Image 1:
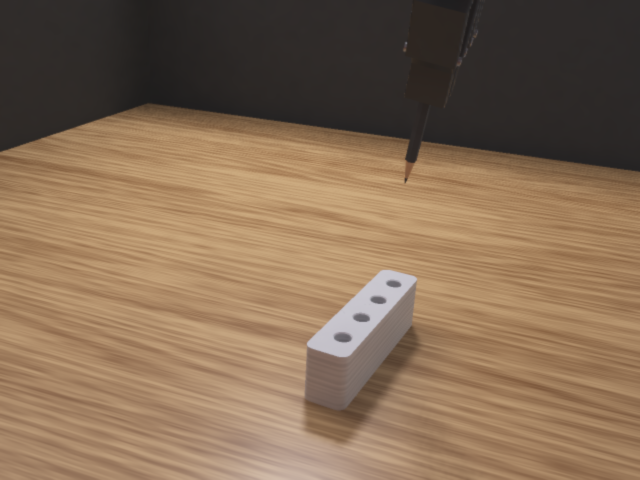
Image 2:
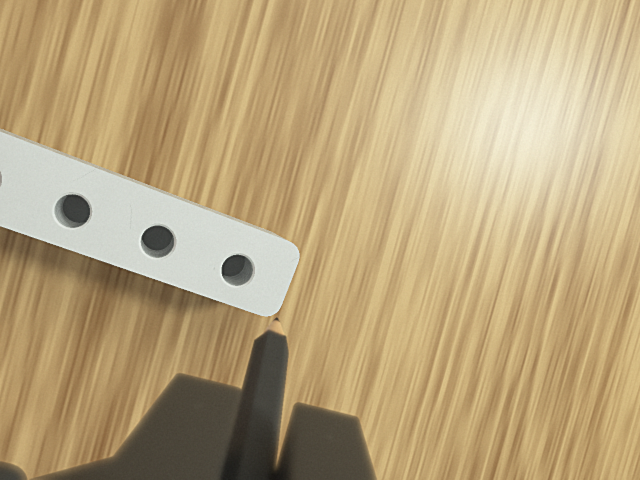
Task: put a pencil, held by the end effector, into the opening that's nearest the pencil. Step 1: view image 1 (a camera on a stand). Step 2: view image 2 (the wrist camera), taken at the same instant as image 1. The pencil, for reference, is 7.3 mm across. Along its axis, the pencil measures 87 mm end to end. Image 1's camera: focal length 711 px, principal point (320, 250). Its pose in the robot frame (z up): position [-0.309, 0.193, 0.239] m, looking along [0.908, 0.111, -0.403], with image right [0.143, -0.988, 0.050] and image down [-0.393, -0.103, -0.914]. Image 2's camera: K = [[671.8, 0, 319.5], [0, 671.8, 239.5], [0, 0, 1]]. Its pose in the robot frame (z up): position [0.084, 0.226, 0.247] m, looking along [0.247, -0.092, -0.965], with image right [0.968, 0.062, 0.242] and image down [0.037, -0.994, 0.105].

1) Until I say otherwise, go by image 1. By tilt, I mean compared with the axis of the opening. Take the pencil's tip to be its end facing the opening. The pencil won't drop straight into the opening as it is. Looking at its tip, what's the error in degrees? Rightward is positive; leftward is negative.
-7°
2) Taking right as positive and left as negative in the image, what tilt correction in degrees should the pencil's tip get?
7°
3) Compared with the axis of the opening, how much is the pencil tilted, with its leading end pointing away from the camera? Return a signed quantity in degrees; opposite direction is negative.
13
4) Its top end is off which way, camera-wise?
Toward the camera.
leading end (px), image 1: (405, 183)
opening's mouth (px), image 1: (394, 283)
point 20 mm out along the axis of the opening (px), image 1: (396, 255)
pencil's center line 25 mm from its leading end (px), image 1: (413, 147)
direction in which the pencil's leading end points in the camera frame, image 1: [-0.14, 0.78, 0.61]
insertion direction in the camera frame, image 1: [-0.05, 0.91, 0.40]
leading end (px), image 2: (276, 319)
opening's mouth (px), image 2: (237, 270)
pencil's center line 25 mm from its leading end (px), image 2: (268, 363)
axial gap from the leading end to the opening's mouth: 69 mm
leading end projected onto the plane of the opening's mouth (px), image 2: (238, 272)
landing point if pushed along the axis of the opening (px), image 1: (394, 283)
